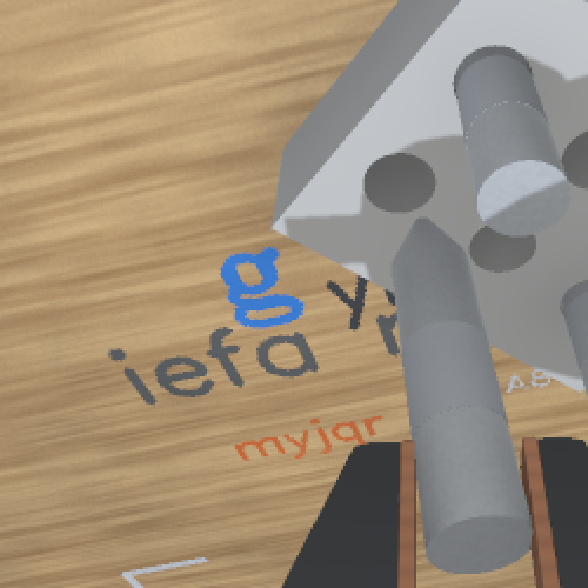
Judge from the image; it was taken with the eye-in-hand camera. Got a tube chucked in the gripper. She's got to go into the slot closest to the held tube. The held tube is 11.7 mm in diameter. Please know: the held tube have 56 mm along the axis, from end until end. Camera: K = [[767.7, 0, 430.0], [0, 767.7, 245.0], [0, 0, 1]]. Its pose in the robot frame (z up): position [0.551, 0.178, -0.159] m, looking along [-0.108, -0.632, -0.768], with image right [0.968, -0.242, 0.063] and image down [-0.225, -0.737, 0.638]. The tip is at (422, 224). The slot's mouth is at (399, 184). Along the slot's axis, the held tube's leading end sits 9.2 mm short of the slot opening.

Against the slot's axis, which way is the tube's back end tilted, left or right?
right
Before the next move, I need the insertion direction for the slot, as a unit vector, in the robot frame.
[0.00, 0.00, -1.00]
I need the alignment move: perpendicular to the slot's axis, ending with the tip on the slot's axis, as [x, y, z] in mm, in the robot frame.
[-2.8, 2.3, 0.0]
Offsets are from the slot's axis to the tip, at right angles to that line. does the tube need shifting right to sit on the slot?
no
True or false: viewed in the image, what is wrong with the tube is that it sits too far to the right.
True
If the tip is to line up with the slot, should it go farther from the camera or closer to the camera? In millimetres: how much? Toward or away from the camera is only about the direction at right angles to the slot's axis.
2 mm closer
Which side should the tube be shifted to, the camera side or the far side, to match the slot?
The camera side, 2 mm.
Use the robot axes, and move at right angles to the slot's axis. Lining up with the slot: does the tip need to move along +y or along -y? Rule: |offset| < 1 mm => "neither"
+y
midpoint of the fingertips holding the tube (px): (468, 452)
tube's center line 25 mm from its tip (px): (442, 336)
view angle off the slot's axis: 35°
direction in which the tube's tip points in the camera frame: [-0.12, -0.63, 0.76]
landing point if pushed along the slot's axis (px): (419, 190)
